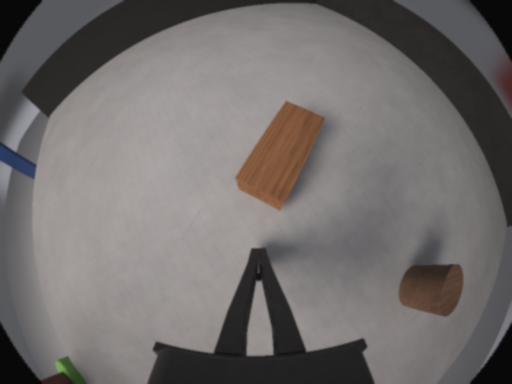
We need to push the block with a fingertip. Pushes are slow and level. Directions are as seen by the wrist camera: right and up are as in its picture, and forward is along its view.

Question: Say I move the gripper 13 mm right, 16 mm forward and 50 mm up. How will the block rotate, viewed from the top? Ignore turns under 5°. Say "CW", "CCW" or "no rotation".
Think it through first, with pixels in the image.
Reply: The push goes from (258, 257) to (274, 194).
In the image, it goes mostly up.
The center of mass is at (284, 151). Projected to the push's height, it's at (282, 156).
The push's line passes through the center of mass.
Pushing up, through the center of mass, slides it with almost no turn.
Answer: no rotation

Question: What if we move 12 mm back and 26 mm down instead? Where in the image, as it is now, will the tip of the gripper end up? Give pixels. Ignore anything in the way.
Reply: (258, 292)
